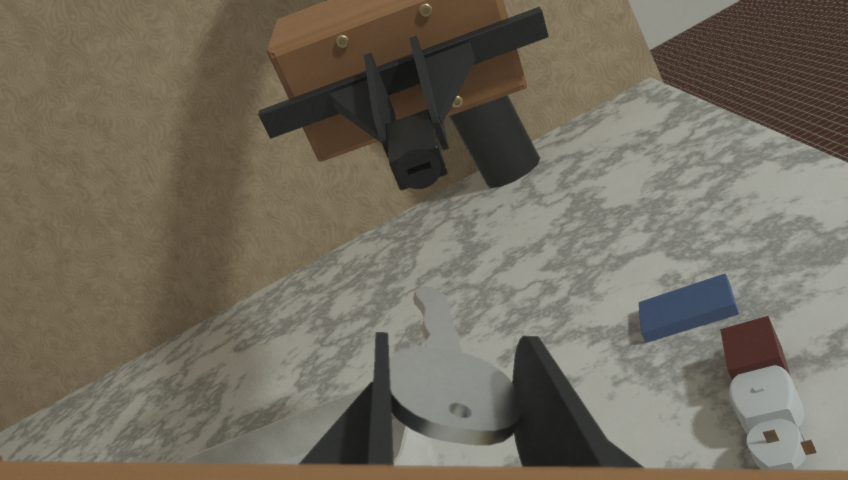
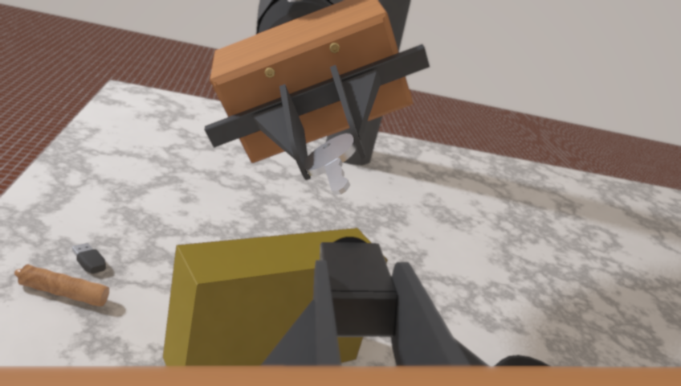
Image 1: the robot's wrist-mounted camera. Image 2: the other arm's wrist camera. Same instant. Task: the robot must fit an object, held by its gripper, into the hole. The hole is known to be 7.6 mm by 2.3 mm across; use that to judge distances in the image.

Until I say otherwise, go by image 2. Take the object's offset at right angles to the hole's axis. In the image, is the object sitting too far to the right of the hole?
Yes
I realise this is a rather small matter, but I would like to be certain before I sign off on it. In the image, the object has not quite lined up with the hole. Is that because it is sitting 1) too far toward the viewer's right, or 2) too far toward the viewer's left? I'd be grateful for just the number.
1
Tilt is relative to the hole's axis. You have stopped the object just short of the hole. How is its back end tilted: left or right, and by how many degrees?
Left, 2°
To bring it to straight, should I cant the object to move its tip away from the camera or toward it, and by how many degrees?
Tip toward the camera, 8°
